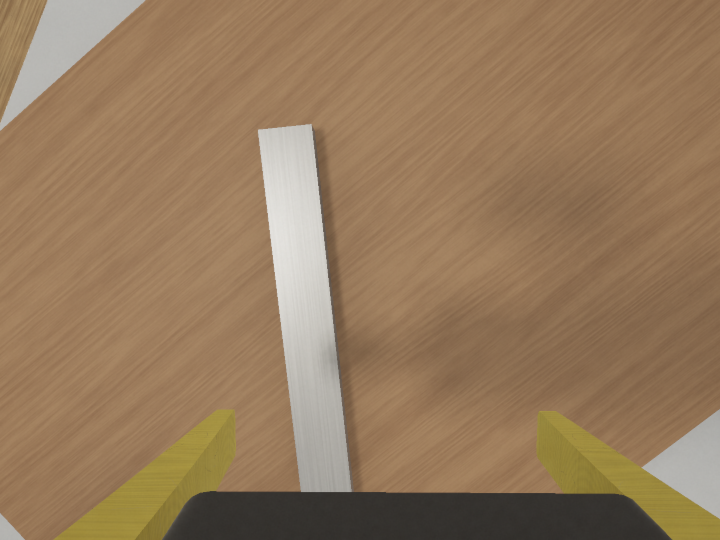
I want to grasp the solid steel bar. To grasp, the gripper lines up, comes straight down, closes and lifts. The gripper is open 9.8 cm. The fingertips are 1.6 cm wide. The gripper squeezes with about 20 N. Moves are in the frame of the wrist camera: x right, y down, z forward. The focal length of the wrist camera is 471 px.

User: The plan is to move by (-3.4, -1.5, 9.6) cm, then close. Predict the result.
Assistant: It's held firmly, and lifts cleanly.

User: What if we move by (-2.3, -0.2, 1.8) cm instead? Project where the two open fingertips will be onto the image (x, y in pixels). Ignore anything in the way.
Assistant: (185, 409) and (455, 411)

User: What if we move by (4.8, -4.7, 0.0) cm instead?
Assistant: (382, 285) and (684, 286)

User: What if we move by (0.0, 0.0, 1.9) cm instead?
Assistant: (249, 413) and (517, 414)

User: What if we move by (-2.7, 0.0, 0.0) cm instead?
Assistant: (153, 431) and (454, 433)

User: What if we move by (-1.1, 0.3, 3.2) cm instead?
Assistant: (227, 412) and (477, 413)

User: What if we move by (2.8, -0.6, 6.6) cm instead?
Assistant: (333, 370) and (544, 371)

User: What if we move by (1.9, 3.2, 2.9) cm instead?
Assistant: (303, 486) and (556, 488)
